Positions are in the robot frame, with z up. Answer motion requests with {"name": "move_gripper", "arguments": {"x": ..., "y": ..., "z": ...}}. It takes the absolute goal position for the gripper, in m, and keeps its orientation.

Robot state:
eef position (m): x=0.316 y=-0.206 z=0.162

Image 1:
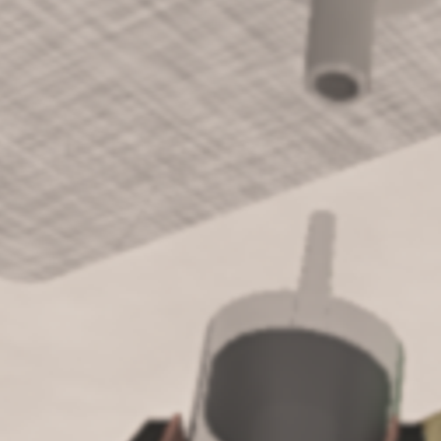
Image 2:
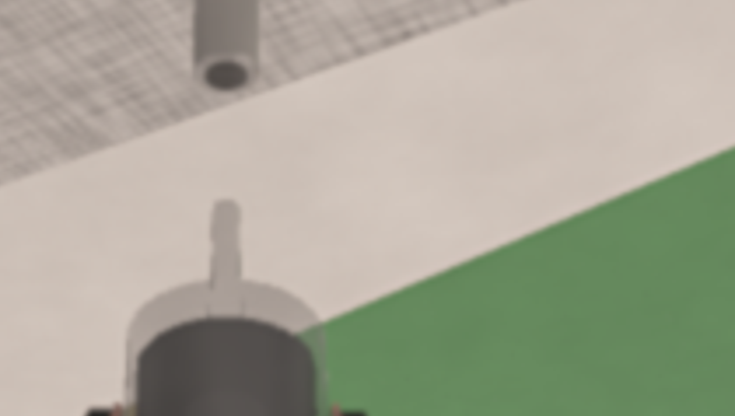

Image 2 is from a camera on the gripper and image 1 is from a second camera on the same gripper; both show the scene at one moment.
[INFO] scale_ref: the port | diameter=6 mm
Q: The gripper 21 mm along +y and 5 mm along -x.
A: {"name": "move_gripper", "arguments": {"x": 0.311, "y": -0.185, "z": 0.162}}
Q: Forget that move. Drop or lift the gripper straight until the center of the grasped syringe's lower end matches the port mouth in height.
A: {"name": "move_gripper", "arguments": {"x": 0.316, "y": -0.206, "z": 0.142}}
